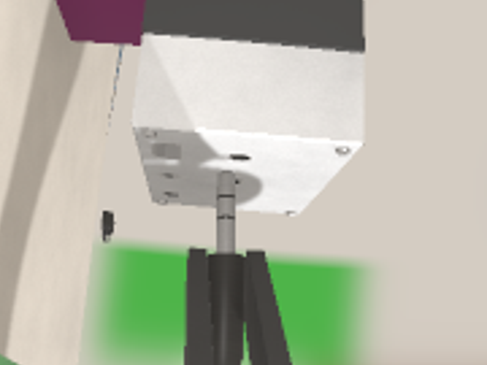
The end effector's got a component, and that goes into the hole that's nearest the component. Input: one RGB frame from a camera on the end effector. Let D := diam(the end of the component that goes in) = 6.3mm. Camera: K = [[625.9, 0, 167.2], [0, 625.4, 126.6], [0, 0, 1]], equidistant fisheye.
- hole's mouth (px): [239, 157]
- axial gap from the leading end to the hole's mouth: 5.6 mm

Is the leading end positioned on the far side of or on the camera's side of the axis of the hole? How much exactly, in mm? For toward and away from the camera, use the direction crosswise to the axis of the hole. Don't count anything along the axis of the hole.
Can't tell exactly from this view: probably between 8.0 mm to the camera's side and 7.0 mm to the far side. I'd look again from closer, or from another side.
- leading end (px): [226, 172]
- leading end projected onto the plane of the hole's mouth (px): [227, 157]
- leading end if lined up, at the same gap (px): [238, 173]
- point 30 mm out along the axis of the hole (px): [232, 243]
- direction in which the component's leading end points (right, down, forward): [0.05, -0.89, 0.44]

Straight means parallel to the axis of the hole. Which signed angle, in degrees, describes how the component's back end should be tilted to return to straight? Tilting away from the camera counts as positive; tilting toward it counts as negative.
+8°

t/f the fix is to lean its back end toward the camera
false
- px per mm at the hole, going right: 2.9
